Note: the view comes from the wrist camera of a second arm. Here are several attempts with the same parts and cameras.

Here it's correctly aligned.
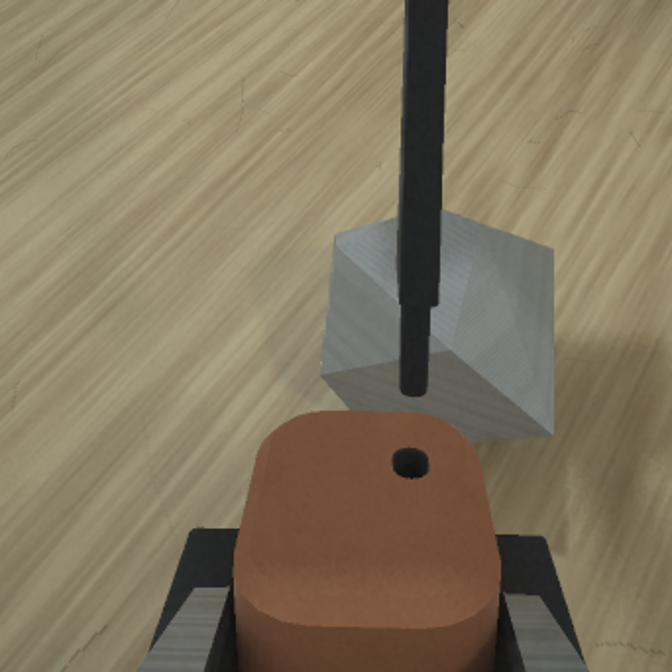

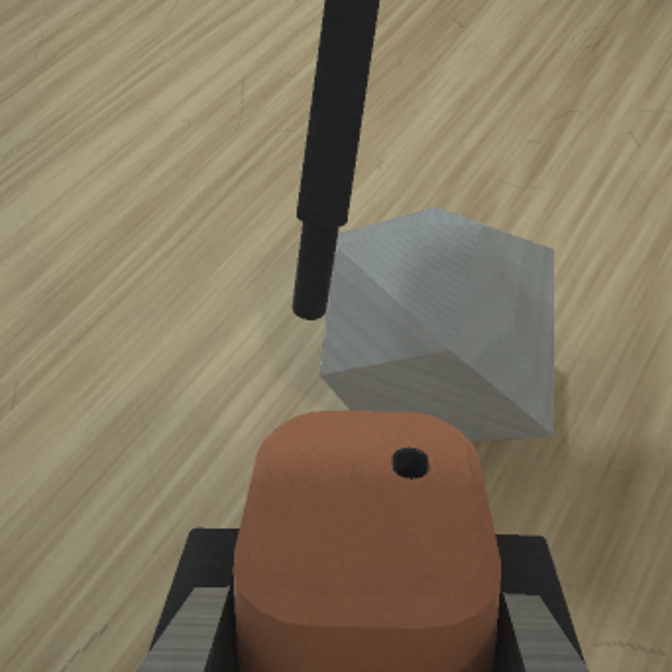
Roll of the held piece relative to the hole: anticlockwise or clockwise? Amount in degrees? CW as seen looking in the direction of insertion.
0 degrees
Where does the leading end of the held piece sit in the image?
[309, 304]
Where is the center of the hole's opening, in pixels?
[410, 462]
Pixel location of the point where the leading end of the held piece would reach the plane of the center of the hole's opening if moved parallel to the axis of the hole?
[312, 530]
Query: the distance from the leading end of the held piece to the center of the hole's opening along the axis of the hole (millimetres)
26

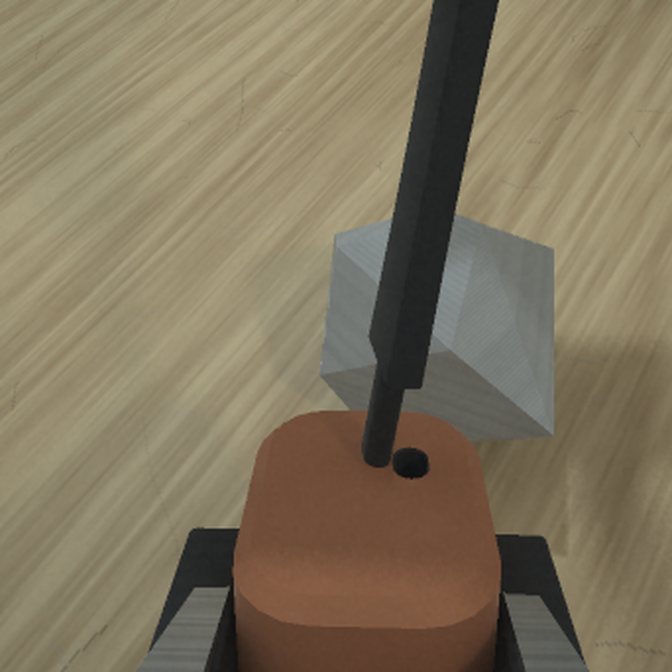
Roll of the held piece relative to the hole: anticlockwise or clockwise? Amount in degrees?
10 degrees anticlockwise
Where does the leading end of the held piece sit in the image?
[375, 455]
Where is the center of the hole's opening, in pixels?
[410, 462]
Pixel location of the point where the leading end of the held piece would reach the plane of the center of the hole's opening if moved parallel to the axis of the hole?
[375, 461]
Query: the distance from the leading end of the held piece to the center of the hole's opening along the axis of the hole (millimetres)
1

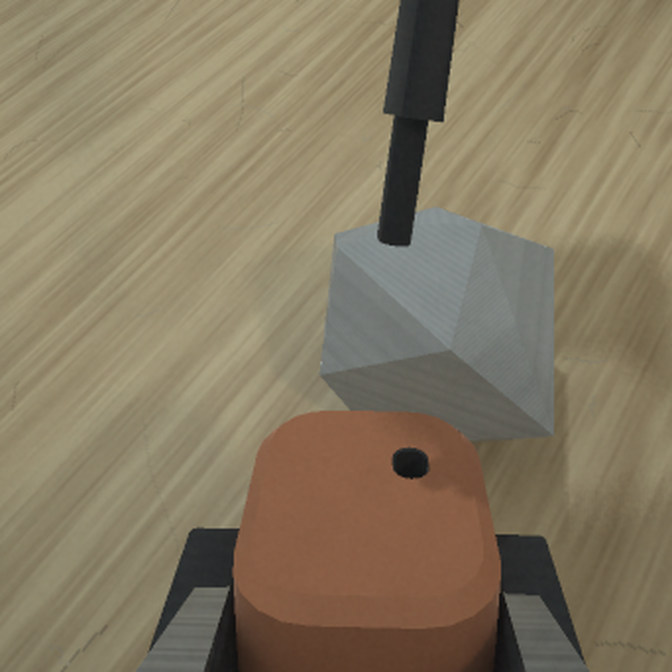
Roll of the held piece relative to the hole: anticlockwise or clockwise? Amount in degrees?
8 degrees anticlockwise
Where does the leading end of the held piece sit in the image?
[393, 241]
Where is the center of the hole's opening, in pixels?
[410, 462]
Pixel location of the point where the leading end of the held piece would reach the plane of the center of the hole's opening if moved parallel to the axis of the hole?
[388, 480]
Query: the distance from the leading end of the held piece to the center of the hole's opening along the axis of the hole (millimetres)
29

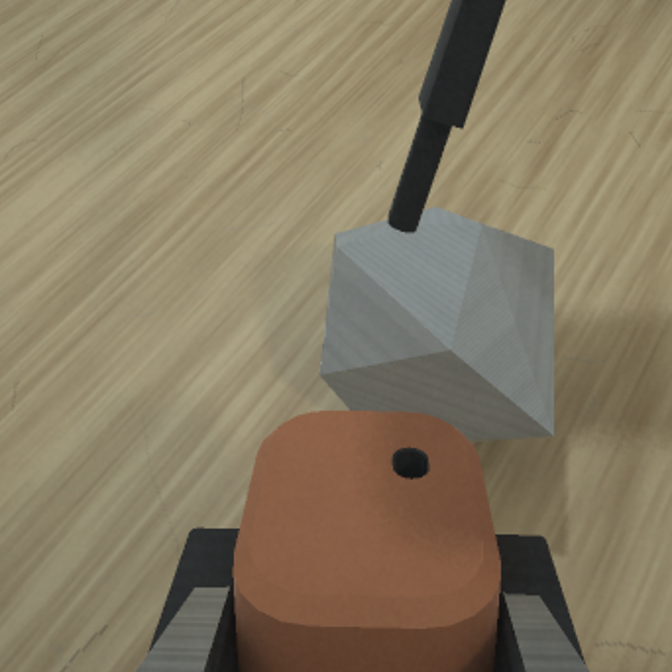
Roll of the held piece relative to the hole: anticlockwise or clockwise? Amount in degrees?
1 degree clockwise
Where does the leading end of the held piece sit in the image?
[401, 224]
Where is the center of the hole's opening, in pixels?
[410, 462]
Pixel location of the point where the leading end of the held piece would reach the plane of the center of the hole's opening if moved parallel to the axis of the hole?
[395, 457]
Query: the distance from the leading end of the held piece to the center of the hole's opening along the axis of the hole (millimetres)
30

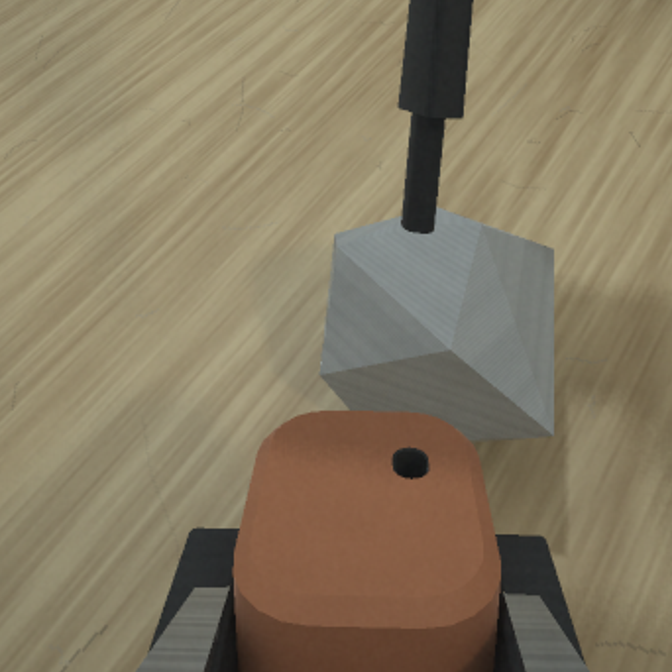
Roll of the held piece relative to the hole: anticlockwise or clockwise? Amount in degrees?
13 degrees anticlockwise
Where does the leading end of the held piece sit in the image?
[417, 228]
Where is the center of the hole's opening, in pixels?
[410, 462]
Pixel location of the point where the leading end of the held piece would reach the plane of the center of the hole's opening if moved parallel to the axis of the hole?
[410, 445]
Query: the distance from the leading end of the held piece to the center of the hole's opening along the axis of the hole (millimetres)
28

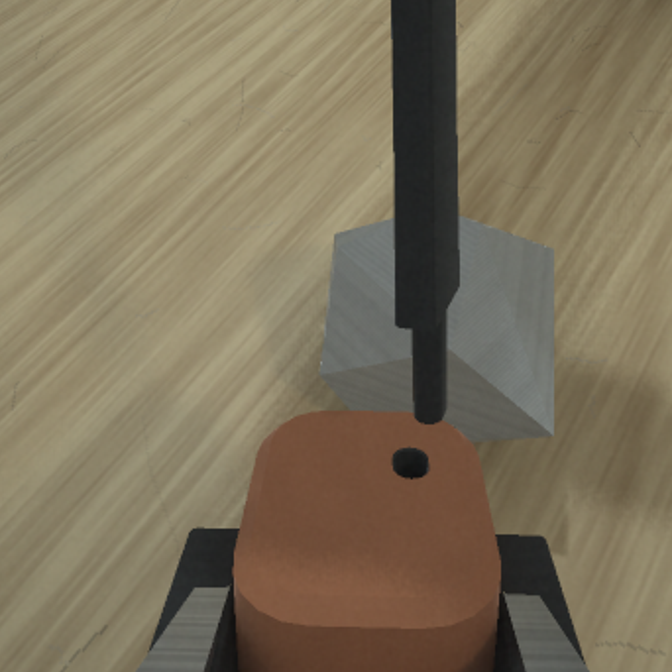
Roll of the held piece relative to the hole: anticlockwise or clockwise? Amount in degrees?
19 degrees clockwise
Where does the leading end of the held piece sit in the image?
[430, 412]
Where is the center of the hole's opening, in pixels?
[410, 462]
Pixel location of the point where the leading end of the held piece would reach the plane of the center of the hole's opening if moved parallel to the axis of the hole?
[427, 493]
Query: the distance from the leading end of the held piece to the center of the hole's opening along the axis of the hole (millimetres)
11

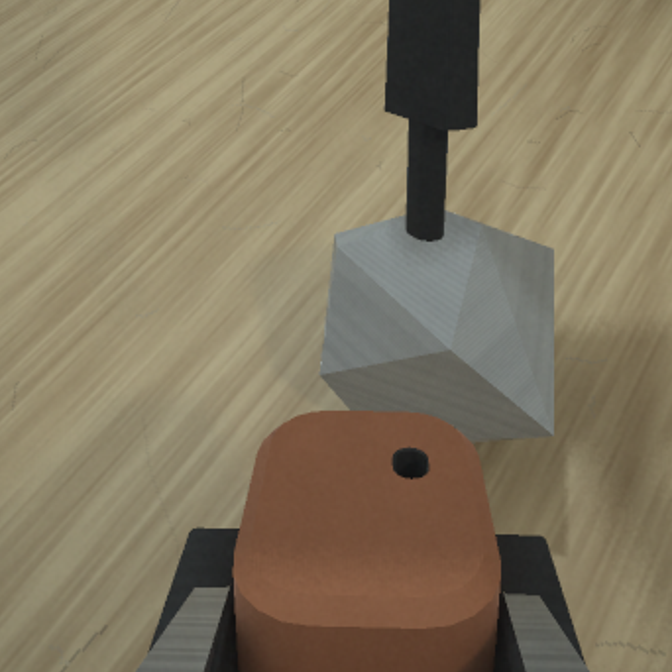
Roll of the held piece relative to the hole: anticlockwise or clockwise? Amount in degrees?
32 degrees anticlockwise
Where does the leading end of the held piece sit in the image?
[424, 234]
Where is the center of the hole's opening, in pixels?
[410, 462]
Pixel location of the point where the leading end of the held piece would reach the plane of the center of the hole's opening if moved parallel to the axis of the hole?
[416, 455]
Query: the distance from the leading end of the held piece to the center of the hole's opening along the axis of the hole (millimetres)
29
